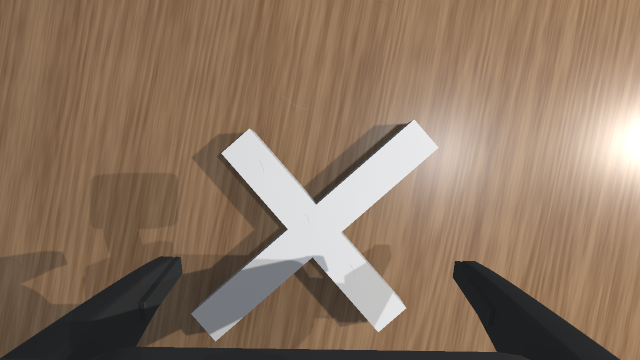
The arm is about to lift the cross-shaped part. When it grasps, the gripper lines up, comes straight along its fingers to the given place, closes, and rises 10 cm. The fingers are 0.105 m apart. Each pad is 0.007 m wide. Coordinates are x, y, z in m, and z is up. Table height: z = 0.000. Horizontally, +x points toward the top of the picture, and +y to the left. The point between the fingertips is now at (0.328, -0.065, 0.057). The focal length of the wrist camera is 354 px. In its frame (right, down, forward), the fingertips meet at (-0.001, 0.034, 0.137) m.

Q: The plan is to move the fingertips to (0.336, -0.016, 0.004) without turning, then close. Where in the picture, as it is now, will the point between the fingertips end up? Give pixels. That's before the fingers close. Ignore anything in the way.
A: (227, 225)

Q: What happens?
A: A finger hits the cross-shaped part on the way in.

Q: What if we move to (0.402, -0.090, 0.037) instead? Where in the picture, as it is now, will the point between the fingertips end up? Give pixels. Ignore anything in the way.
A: (375, 88)

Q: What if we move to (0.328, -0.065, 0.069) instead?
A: (317, 275)

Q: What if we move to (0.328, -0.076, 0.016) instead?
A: (341, 245)

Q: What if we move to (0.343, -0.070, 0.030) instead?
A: (329, 219)
